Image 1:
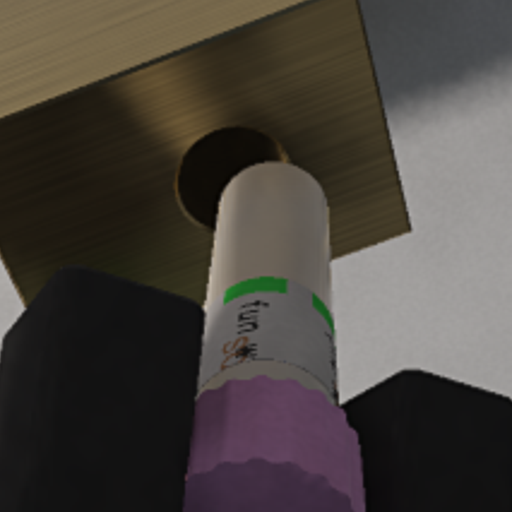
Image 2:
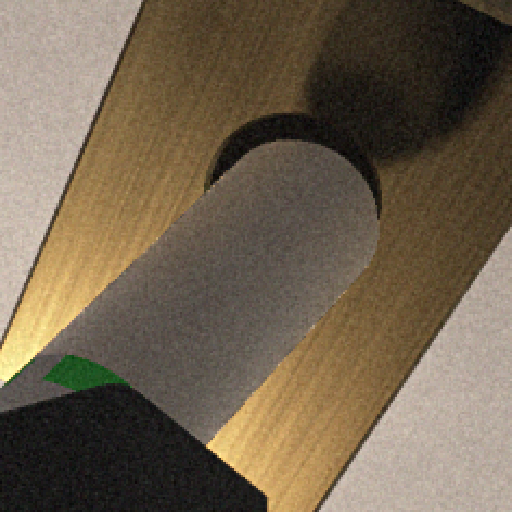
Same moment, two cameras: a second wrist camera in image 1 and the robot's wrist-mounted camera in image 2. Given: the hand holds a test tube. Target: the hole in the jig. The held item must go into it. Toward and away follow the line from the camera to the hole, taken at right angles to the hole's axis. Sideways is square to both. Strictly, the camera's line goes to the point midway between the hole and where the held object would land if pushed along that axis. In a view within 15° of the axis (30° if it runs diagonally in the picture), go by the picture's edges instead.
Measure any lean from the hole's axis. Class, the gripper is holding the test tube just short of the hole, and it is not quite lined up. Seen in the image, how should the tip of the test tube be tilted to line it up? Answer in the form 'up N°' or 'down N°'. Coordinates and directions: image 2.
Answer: down 7.7°

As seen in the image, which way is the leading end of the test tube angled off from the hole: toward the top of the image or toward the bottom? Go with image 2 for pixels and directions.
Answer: top

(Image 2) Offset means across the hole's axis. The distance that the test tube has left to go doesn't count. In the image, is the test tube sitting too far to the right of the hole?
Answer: Yes

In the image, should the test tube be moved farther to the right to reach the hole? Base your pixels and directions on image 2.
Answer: No

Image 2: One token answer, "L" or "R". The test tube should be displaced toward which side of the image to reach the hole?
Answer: L

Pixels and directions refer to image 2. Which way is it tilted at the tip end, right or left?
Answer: right

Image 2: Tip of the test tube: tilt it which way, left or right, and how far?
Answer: 11.0° to the left

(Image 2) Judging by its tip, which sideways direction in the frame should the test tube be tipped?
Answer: Left

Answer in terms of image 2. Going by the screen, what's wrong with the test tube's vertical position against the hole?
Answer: It's high

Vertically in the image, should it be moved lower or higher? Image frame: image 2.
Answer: Lower
